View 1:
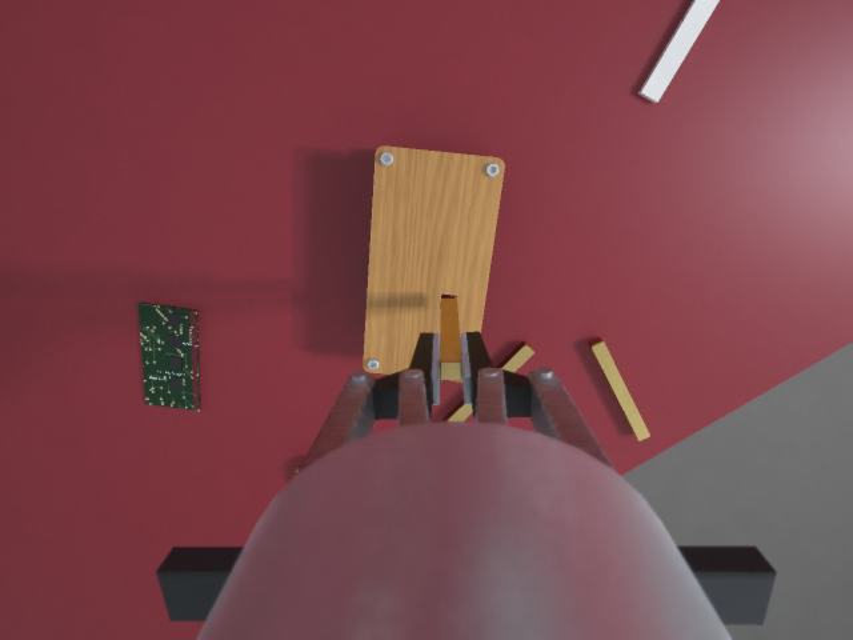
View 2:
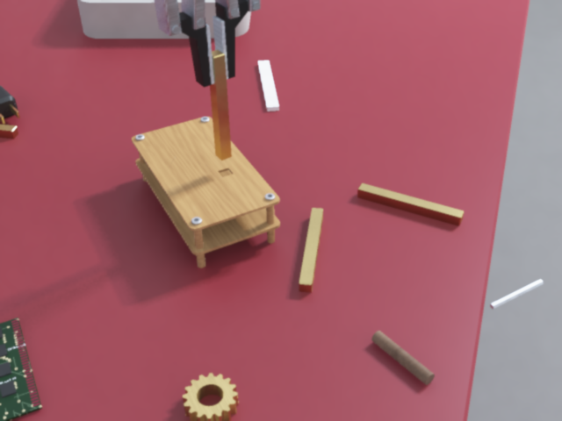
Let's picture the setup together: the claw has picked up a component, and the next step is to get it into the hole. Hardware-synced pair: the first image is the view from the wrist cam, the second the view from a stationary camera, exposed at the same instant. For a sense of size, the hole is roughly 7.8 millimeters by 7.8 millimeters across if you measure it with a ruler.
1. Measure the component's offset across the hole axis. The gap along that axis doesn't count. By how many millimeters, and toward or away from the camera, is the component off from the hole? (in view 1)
1.6 mm toward the camera.
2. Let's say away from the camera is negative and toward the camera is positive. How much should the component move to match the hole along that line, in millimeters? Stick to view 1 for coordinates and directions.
-1.6 mm
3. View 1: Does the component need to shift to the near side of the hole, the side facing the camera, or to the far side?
far
